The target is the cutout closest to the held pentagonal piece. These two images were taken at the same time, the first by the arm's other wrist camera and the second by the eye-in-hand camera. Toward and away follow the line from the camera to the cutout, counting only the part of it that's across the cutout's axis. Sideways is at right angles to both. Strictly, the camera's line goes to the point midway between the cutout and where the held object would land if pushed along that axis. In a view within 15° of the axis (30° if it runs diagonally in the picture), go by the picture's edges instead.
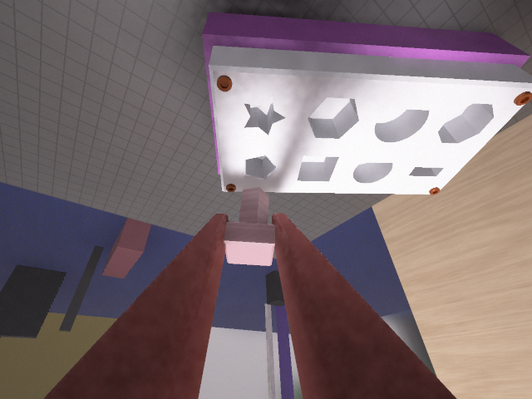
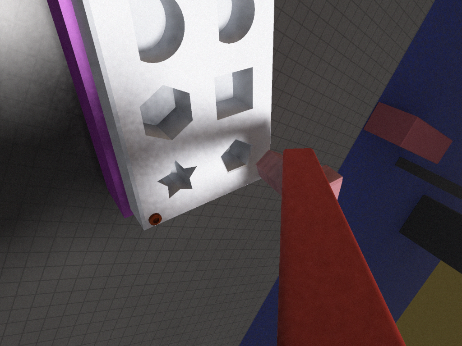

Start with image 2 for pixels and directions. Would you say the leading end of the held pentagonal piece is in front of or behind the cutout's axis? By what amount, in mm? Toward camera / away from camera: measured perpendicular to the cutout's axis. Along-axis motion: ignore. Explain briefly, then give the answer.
Image 2: tip at (267, 162), cutout at (237, 156)
Image 1: tip at (254, 195), cutout at (259, 168)
Let g be the gap along the axis, d the offset away from image 2's camera, and s the offset downward in image 2
s ≈ -6.2 mm
In image 2 it looks 13.1 mm out along the axis: 0.71 g + 0.71 d + 0.02 s = 13.1
In image 1 it looks -2.9 mm across the axis (right is positive): -0.8 d - 0.6 s = -2.9
Solving: g = 10.4 mm, d = 8.3 mm
=> behind, 8.3 mm

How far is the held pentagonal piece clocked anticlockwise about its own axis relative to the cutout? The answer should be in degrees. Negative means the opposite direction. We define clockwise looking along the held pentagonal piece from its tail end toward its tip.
1

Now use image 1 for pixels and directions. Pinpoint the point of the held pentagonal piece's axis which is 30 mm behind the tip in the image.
(250, 246)

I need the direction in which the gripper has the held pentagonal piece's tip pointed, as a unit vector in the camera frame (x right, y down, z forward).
[0.04, -0.78, 0.62]

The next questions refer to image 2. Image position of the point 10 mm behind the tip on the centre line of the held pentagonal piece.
(281, 174)

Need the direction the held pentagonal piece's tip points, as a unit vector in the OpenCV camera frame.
[-0.54, -0.54, 0.64]

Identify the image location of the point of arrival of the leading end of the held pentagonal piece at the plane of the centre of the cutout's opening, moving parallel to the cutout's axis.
(254, 153)

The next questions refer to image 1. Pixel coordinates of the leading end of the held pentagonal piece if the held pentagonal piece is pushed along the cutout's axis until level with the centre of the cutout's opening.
(254, 181)
